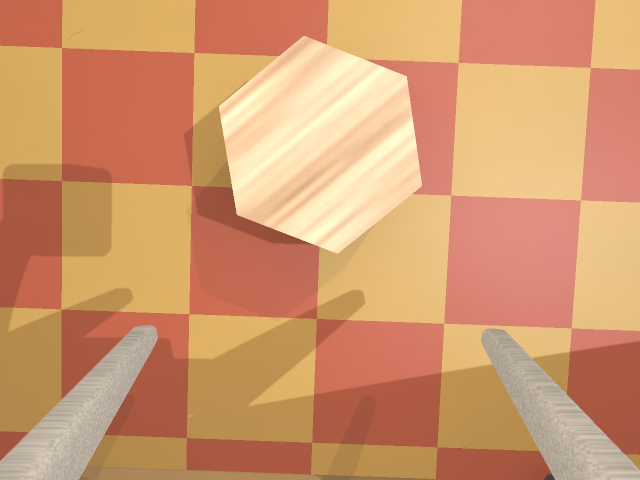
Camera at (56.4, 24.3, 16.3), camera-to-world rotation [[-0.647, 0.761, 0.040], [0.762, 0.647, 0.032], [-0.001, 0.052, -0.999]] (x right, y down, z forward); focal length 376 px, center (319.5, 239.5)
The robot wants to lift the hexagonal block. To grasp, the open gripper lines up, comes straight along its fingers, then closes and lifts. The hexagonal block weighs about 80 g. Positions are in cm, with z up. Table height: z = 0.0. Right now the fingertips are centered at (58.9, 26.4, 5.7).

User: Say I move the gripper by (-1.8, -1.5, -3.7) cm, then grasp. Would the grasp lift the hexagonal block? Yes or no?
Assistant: No

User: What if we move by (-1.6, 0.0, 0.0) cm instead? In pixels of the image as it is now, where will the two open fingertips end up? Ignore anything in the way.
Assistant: (191, 292) and (518, 295)
